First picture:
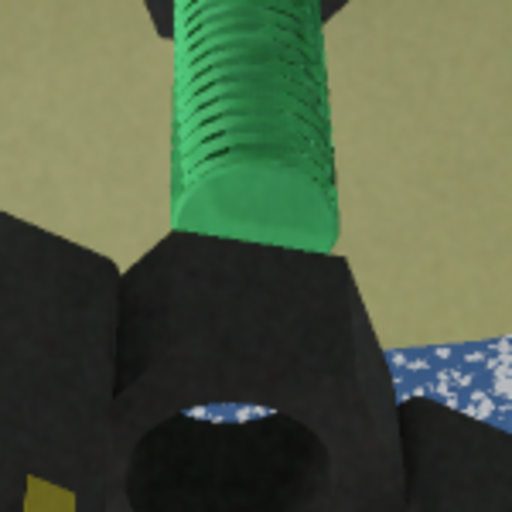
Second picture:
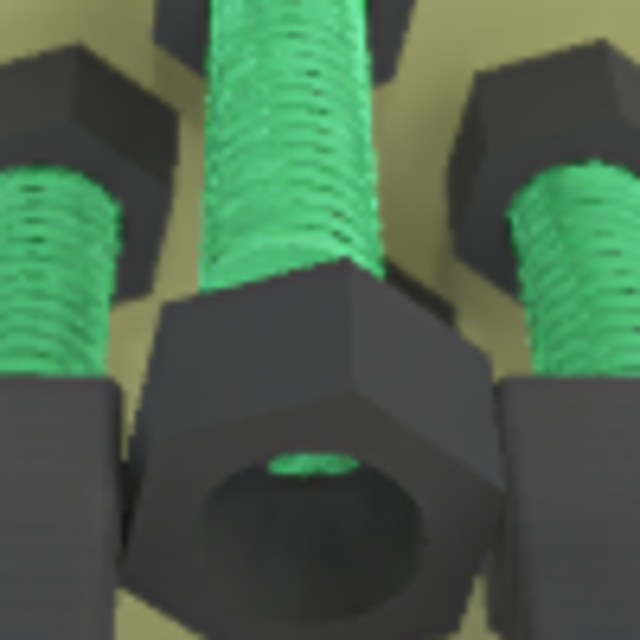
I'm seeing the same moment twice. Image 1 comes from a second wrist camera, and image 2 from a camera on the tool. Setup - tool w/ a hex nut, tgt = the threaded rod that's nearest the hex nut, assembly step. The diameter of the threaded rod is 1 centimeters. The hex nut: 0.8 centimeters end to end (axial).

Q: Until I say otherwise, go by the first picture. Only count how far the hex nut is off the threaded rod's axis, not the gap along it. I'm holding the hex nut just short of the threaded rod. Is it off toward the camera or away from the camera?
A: It's off away from the camera.
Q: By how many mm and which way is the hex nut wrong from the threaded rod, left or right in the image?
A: 2 mm left
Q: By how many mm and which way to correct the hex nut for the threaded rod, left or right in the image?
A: 2 mm right
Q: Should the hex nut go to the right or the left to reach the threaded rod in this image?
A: The right
